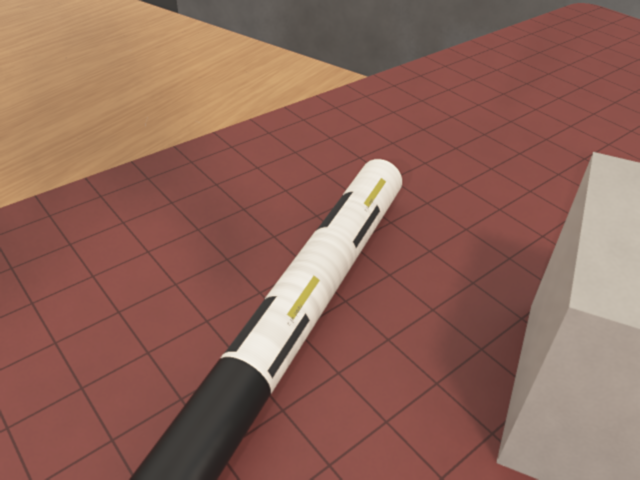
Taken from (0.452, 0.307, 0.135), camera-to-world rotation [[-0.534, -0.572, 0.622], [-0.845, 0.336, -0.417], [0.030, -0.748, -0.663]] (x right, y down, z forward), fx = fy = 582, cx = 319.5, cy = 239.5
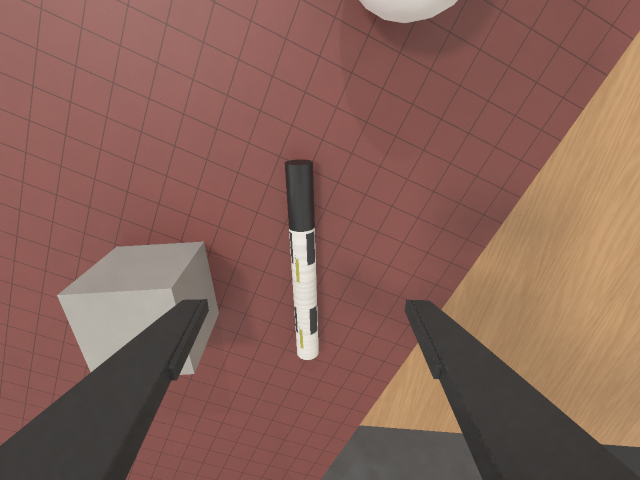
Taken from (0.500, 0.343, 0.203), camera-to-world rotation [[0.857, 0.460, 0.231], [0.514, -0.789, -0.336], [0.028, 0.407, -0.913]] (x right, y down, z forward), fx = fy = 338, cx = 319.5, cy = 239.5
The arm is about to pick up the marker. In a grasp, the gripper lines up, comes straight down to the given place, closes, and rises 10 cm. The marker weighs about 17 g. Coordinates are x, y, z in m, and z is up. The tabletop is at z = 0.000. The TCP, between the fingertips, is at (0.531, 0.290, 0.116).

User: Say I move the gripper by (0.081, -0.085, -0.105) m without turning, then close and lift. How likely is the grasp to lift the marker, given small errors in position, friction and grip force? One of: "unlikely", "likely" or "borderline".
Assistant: unlikely

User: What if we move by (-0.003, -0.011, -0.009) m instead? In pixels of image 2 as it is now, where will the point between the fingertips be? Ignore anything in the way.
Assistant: (283, 307)

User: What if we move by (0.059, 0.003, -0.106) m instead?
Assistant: (392, 242)

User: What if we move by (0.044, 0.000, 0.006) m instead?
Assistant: (424, 372)

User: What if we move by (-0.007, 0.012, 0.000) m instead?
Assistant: (307, 265)

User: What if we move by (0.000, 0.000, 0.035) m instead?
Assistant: (306, 398)

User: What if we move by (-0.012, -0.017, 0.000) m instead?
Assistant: (249, 326)

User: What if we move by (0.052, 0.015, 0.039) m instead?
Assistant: (536, 451)
